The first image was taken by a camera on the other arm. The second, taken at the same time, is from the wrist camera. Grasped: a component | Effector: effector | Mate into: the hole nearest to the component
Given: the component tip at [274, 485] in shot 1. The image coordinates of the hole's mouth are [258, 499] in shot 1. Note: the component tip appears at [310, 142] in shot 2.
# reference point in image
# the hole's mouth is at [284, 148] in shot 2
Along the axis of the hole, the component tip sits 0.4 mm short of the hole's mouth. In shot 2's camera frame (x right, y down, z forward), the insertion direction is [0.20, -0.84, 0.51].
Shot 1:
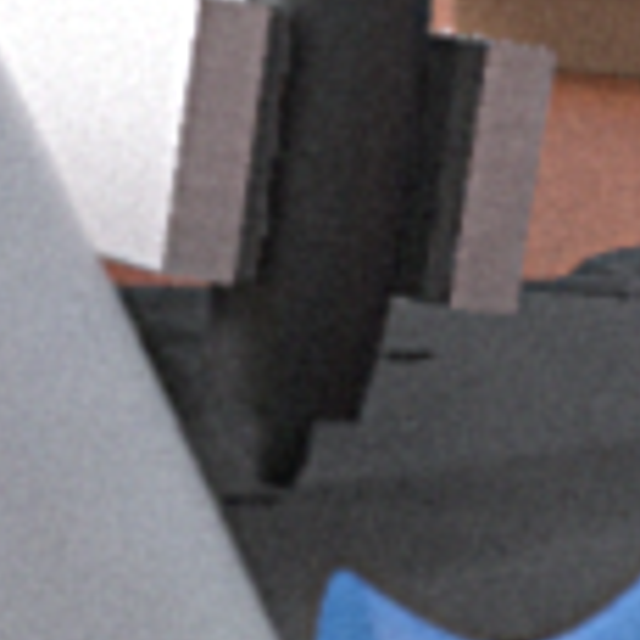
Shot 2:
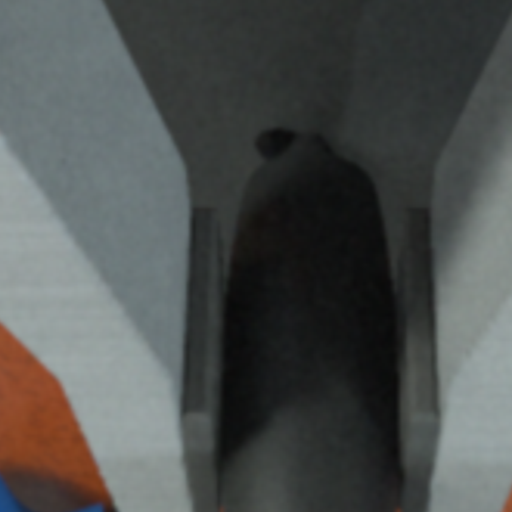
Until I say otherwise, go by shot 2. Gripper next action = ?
Tilt the component's tail end 12° left, pivoting on its tip. Shift the component 2.1 mm left and 2.3 mm away from the camera. Then push it straight in.
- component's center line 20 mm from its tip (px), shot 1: [311, 214]
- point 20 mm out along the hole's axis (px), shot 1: [245, 225]
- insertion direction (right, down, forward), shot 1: [0.02, 0.92, 0.39]
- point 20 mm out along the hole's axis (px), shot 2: [234, 329]
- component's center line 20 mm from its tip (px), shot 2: [310, 333]
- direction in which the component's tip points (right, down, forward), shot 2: [0.00, -0.87, 0.50]
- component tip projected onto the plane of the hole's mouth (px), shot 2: [311, 138]
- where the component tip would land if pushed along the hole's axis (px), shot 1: [274, 491]
